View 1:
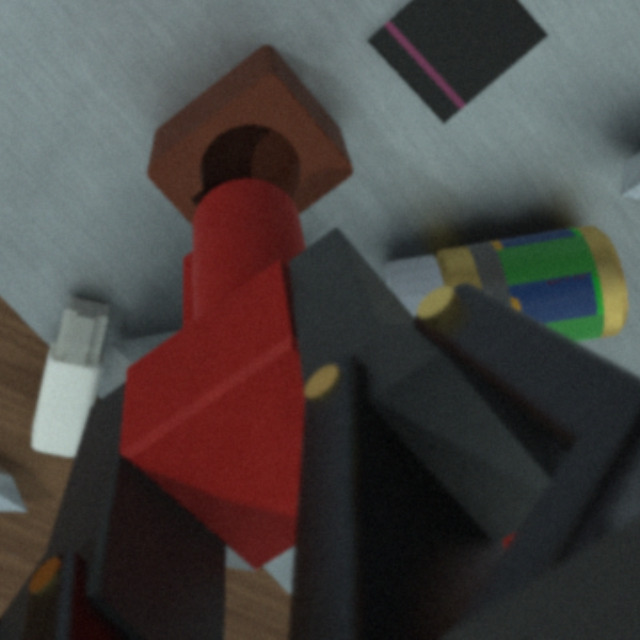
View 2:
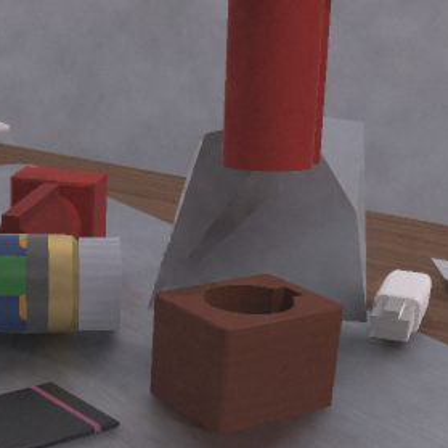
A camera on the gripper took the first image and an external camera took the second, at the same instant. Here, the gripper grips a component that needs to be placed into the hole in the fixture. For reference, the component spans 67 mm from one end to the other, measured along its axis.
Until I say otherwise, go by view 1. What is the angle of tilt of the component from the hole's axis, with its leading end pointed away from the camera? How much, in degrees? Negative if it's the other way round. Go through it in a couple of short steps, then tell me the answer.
Leading end at [246, 226]
50 mm back along its center line: [264, 386]
If it were straight, that would be at [253, 364]
The difference has a component of 23.6 px farther from the camera
At about 5.62 px/mm, that's 23.6 / 5.62 = 4.2 mm
Its rear end leans asin(4.2 / 50) = 5° that way, so its leading end points closer to the camera
So: -5
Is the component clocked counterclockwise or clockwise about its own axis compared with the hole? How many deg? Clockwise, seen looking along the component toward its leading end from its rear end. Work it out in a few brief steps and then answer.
Across its leading end, its midline runs from [198, 261] to [295, 190]
Matched to the hole, that would run from [198, 261] to [295, 190]
So it's rolled about 0°
So: 0 deg
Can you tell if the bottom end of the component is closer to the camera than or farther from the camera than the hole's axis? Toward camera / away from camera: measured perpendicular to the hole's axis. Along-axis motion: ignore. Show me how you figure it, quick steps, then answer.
View 1: leading end at [246, 226], hole at [250, 172]
View 2: leading end at [267, 165], hole at [248, 299]
Let g be the gap along the axis, d the offset away from view 1's camera, and s the offset to the right in view 1
s ≈ -1.5 mm
In view 1 it looks 10.7 mm out along the axis: 0.37 g + 0.93 d + 0.01 s = 10.7
In view 2 it looks 31.3 mm out along the axis: 0.95 g + 0.31 d - 0.02 s = 31.3
Solving: g = 33.5 mm, d = -1.8 mm
So: closer
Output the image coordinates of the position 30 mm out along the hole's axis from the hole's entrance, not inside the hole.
[253, 226]
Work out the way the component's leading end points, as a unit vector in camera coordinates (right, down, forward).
[-0.06, -0.43, 0.90]
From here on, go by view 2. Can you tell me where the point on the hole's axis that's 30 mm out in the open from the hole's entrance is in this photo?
[259, 178]
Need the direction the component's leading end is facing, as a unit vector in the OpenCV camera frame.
[-0.01, 0.93, 0.37]
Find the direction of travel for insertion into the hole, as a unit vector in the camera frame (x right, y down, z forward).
[-0.04, 0.89, 0.45]
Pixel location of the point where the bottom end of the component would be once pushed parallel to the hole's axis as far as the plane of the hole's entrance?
[255, 301]
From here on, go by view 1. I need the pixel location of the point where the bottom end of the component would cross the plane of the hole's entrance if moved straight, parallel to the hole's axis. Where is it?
[243, 166]
